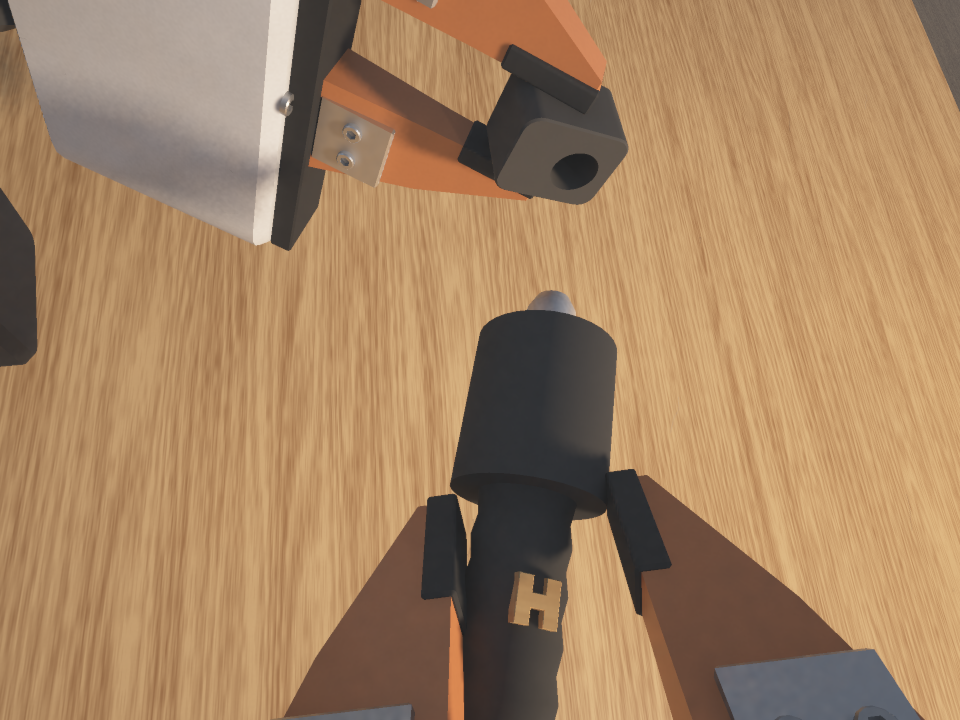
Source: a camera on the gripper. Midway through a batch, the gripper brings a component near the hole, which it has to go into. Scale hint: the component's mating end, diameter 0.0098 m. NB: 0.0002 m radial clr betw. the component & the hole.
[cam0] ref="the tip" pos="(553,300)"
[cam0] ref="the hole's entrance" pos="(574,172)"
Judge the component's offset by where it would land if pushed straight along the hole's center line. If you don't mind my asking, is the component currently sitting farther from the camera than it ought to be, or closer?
farther
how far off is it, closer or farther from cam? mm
farther, 6.5 mm
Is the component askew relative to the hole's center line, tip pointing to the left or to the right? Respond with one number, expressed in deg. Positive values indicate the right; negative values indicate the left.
15
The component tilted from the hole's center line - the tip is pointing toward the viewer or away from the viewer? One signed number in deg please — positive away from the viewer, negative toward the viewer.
5
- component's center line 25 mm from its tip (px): (538,412)
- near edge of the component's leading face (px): (550,290)
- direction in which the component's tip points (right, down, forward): [0.17, -0.87, 0.46]
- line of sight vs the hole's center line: 47°
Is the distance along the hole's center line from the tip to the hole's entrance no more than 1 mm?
no
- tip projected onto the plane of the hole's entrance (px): (534,204)
